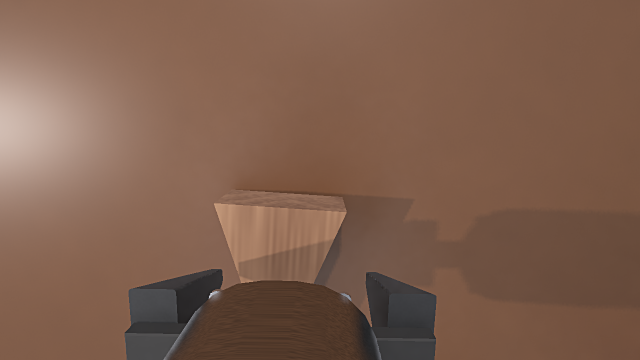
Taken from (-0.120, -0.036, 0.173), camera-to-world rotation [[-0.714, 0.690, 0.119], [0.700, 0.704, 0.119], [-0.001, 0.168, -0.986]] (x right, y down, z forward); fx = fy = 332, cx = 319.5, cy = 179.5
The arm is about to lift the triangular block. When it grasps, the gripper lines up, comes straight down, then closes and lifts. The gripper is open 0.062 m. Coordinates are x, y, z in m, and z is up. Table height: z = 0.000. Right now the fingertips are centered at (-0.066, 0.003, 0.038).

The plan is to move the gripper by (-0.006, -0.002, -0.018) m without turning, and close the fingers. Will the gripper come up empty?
Yes.

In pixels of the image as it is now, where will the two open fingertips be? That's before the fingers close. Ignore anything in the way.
(239, 248) and (367, 250)

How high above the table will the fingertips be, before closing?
0.020 m

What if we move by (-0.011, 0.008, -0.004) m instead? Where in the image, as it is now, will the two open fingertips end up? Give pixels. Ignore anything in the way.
(254, 266) and (394, 269)

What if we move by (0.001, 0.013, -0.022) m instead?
(252, 274) and (375, 276)
